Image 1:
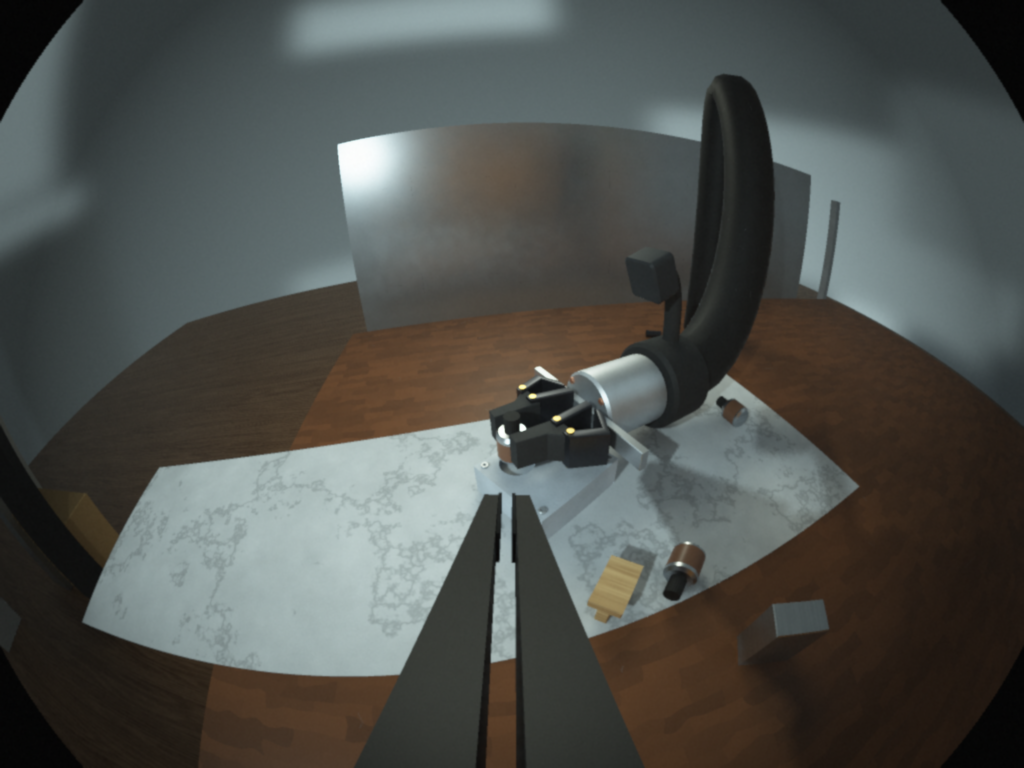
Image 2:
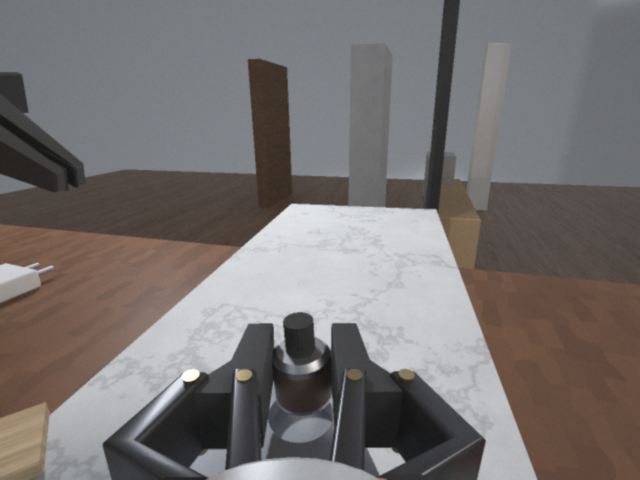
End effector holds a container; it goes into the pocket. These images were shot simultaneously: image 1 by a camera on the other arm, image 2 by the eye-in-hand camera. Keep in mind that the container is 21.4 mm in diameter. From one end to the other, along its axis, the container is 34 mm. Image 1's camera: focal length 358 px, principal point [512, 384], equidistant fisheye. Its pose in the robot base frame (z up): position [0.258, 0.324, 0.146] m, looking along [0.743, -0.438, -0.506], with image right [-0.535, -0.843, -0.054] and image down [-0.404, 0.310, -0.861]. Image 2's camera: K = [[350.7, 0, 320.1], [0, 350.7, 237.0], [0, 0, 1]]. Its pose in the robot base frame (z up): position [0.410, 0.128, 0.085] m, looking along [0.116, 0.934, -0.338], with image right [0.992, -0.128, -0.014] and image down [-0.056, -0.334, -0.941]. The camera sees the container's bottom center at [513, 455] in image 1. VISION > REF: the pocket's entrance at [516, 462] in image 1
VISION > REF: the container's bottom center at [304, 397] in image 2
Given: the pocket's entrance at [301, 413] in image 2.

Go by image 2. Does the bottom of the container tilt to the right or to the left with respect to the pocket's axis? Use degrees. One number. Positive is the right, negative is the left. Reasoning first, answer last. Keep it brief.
Bottom at [304, 397]
30 mm back along its center line: [298, 329]
If it were straight, that would be at [302, 329]
The difference has a component of 3.1 px to the left
At about 2.85 px/mm, that's 3.1 / 2.85 = 1.1 mm
Its rear end leans asin(1.1 / 30) = 2° that way, so its bottom points to the right
=> 2
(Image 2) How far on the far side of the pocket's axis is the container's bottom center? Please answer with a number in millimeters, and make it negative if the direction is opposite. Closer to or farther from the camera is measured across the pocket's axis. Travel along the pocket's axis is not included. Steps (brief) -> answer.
Image 2: bottom at [304, 397], pocket at [301, 413]
Image 1: bottom at [513, 455], pocket at [516, 462]
Let g be the gap along the axis, d the offset away from image 2's camera, and s the offset to the right in image 2
s ≈ 1.6 mm
In image 2 it looks 5.5 mm out along the axis: 0.69 g + 0.72 d - 0.01 s = 5.5
In image 1 it looks 5.2 mm out along the axis: 0.73 g - 0.32 d + 0.6 s = 5.2
Solving: g = 6.5 mm, d = 1.5 mm
=> 1.5
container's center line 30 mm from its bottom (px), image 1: [511, 420]
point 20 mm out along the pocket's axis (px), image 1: [515, 440]
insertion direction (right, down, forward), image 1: [0.05, 0.86, 0.51]
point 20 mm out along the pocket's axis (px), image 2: [299, 371]
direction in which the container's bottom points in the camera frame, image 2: [0.05, 0.94, 0.34]
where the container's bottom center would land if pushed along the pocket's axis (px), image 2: [305, 410]
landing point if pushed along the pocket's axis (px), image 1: [513, 462]
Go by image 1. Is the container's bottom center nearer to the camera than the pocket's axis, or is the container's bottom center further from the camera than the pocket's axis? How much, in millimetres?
further, 0.7 mm
